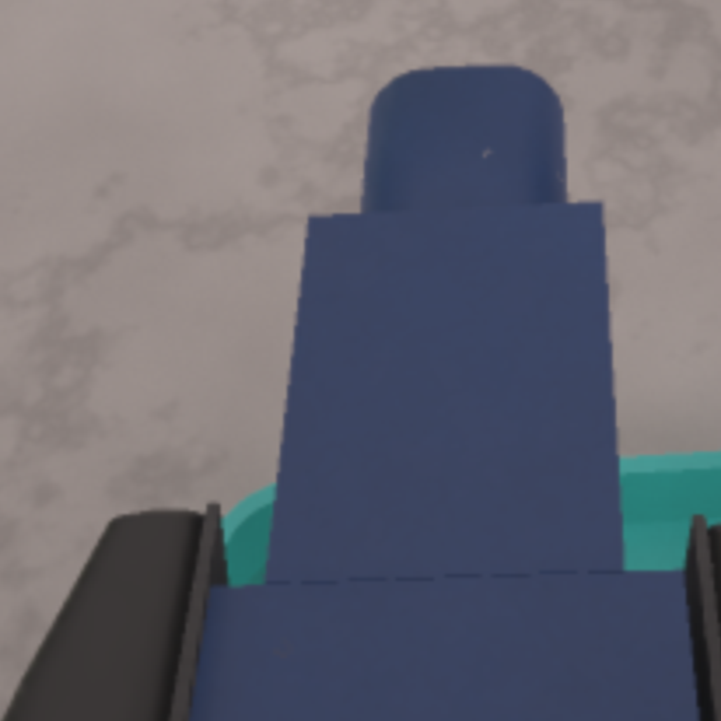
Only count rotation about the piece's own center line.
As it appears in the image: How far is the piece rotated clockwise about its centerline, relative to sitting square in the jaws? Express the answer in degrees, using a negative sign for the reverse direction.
-6

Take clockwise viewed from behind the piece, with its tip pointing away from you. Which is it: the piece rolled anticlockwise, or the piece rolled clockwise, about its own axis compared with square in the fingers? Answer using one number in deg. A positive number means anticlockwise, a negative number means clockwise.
6

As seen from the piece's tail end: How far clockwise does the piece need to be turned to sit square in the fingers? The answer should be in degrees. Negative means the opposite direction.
6
